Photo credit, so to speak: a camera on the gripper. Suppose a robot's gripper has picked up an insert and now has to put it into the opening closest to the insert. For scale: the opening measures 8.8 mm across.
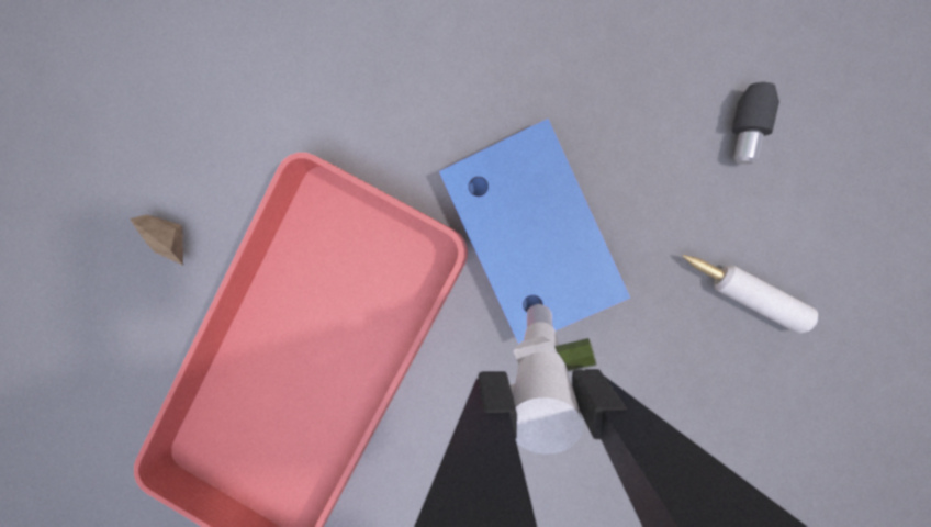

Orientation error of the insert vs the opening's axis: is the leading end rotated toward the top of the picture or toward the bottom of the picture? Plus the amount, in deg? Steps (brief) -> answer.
Leading end at [539, 313]
30 mm back along its center line: [542, 373]
If it were straight, that would be at [548, 330]
The difference has a component of 44.6 px toward the bottom of the picture
At about 3.87 px/mm, that's 44.6 / 3.87 = 11.5 mm
Its back end leans asin(11.5 / 30) = 23° that way, so its leading end points toward the top of the picture
=> Up, 23°
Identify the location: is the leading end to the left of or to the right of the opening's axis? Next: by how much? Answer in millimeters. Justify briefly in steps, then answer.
Leading end at [539, 313], opening at [532, 304]
Gap along the axis ≈ 67.7 mm
Pushed straight in, it lands at [527, 292]
Its miss has a component of 5.4 px to the left
Scale that way ≈ 2.16 px/mm
Offset = 5.4 / 2.16 = 2.5 mm
=> Left, 2.5 mm
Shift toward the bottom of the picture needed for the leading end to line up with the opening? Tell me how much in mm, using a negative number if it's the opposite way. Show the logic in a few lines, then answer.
Leading end at [539, 313], opening at [532, 304]
Gap along the axis ≈ 67.7 mm
Pushed straight in, it lands at [527, 292]
Its miss has a component of 12.8 px toward the top of the picture
Scale that way ≈ 2.13 px/mm
Offset = 12.8 / 2.13 = 6.0 mm
=> +6.0
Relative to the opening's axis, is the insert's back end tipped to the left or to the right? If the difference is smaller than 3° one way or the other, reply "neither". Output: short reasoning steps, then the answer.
Leading end at [539, 313]
30 mm back along its center line: [542, 373]
If it were straight, that would be at [548, 330]
The difference has a component of 5.0 px to the left
At about 3.96 px/mm, that's 5.0 / 3.96 = 1.3 mm
Its back end leans asin(1.3 / 30) = 2° that way, so its leading end points to the right
=> neither
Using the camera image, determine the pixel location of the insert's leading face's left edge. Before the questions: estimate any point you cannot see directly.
[528, 312]
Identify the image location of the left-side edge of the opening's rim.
[523, 304]
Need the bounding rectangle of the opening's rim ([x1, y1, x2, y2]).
[523, 295, 542, 314]
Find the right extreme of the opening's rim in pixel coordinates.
[542, 305]
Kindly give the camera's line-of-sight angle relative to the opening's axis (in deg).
8°
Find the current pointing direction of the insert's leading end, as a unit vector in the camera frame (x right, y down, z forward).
[0.12, -0.43, 0.89]
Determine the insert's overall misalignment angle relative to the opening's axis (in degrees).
23°
